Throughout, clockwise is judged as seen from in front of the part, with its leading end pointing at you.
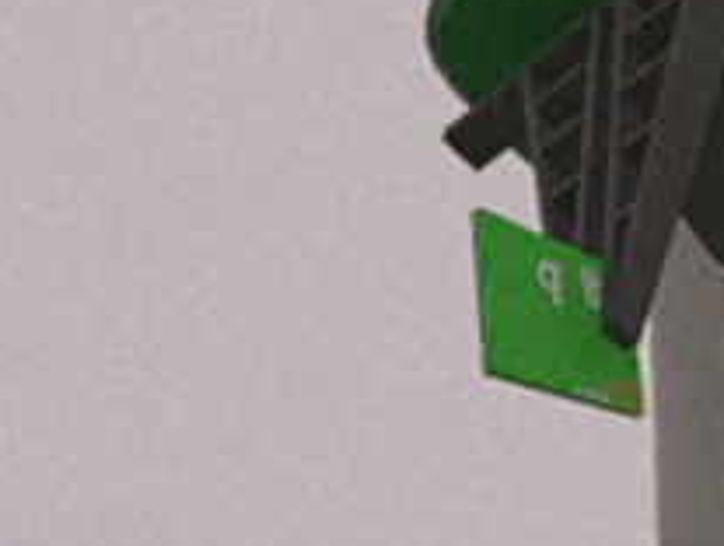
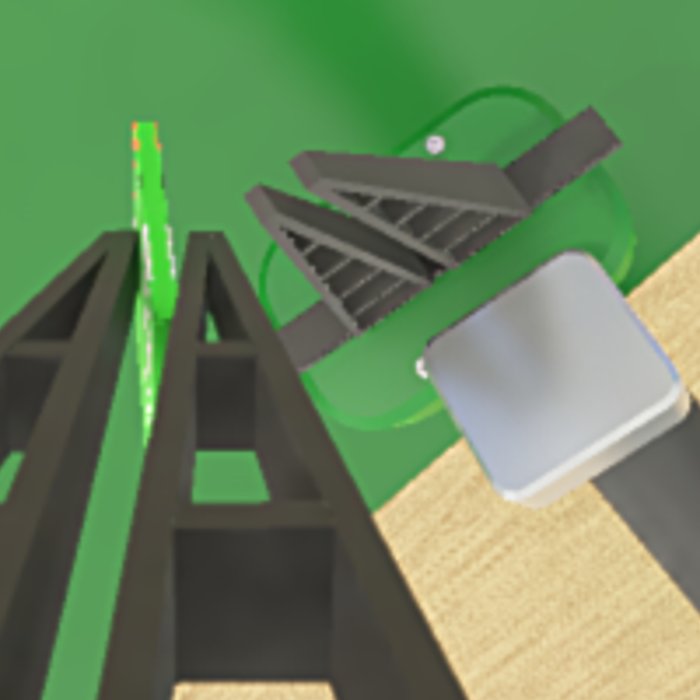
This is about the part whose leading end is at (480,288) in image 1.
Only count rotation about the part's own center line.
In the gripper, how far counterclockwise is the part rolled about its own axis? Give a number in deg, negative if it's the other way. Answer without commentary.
-9.2
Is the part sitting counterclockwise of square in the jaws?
no
